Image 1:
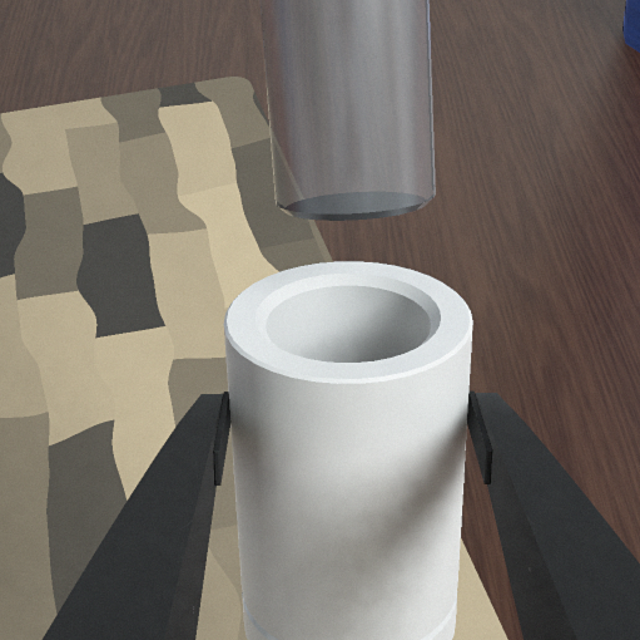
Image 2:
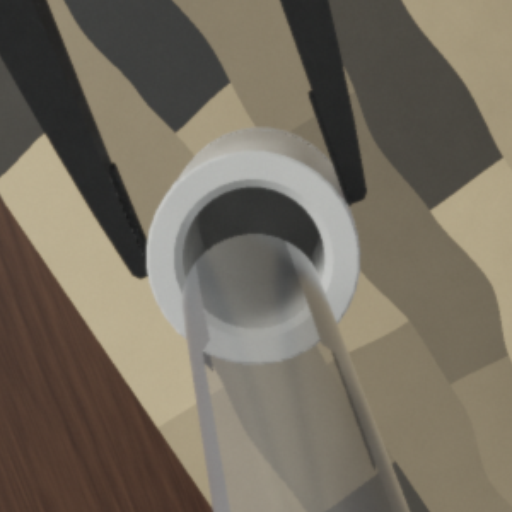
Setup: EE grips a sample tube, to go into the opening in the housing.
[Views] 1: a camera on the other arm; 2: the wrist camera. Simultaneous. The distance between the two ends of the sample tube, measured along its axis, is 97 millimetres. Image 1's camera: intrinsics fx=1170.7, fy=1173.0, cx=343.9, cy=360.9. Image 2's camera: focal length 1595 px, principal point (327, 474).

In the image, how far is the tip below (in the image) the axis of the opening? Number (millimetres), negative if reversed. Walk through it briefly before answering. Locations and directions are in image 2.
Tip at (252, 299), opening at (253, 260)
Gap along the axis ≈ 13.8 mm
Pushed straight in, it lands at (254, 283)
Its miss has a component of 23.8 px down in the image
Scale that way ≈ 6.66 px/mm
Offset = 23.8 / 6.66 = 3.6 mm
Final answer: 3.6
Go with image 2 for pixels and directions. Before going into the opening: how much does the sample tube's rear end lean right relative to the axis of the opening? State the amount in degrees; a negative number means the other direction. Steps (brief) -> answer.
Tip at (252, 299)
50 mm back along its center line: (293, 454)
If it were straight, that would be at (240, 376)
The difference has a component of 52.1 px right
At about 8.88 px/mm, that's 52.1 / 8.88 = 5.9 mm
Its rear end leans asin(5.9 / 50) = 7° that way, so its tip points left
Final answer: 7
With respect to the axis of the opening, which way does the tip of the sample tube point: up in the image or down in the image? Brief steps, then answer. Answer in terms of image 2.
Tip at (252, 299)
50 mm back along its center line: (293, 454)
If it were straight, that would be at (240, 376)
The difference has a component of 80.5 px down in the image
At about 8.62 px/mm, that's 80.5 / 8.62 = 9.3 mm
Its rear end leans asin(9.3 / 50) = 11° that way, so its tip points up in the image
Final answer: up
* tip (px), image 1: (355, 205)
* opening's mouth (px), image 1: (348, 315)
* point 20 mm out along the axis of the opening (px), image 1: (347, 168)
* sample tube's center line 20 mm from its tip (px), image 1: (346, 40)
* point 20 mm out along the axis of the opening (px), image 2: (249, 281)
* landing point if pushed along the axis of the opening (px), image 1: (356, 302)
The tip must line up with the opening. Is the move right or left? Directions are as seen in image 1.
left
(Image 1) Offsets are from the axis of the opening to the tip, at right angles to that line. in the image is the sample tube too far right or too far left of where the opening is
too far right
